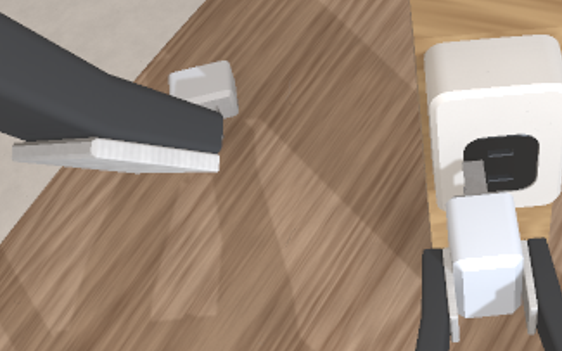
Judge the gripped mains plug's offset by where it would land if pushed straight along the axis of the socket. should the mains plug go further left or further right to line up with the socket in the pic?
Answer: further right
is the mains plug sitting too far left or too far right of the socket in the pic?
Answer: too far left
